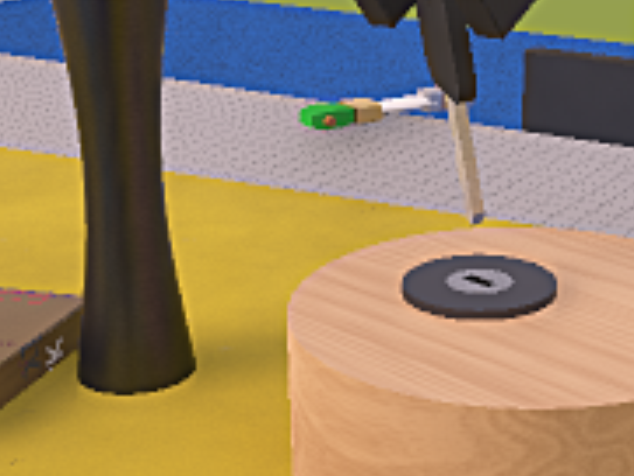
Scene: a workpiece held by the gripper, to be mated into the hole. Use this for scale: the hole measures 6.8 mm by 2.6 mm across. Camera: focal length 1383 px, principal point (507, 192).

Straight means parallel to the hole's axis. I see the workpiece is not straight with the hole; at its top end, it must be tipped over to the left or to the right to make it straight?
It must be tipped to the right.

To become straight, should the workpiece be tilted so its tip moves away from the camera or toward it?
It should be tilted so its tip moves toward the camera.

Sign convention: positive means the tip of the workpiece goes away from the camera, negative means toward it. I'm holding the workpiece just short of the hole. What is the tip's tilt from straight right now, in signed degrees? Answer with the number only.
5
